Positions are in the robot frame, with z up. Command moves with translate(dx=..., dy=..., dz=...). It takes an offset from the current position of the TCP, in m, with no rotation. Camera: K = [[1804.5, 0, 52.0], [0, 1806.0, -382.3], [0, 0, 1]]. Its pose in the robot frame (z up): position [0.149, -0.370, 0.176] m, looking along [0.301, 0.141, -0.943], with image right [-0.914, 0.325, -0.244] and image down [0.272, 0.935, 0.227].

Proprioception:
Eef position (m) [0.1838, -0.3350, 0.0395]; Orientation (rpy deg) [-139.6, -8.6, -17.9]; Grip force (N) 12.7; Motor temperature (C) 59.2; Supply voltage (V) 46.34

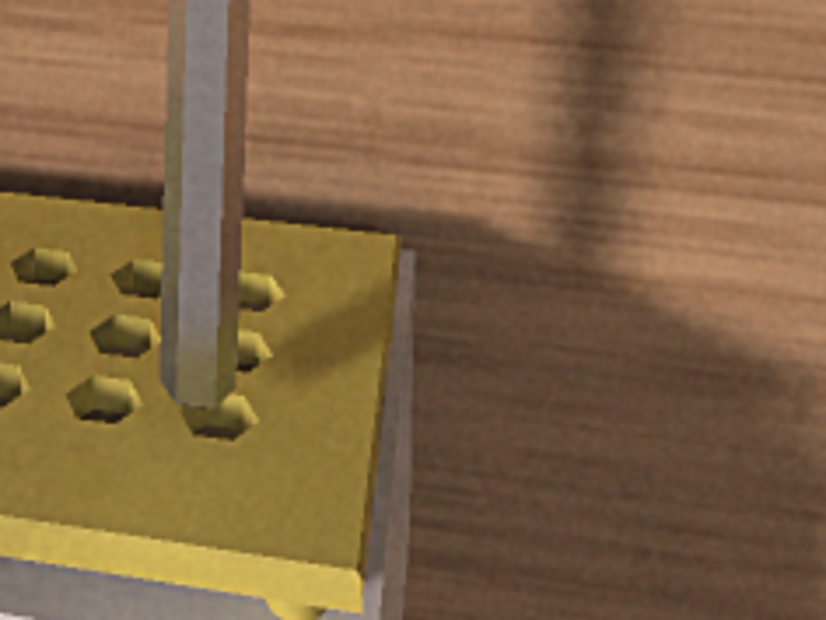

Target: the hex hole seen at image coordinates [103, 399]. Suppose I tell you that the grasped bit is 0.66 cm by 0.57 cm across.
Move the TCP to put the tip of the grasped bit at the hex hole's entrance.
translate(dx=0.0089, dy=0.0001, dz=-0.0005)
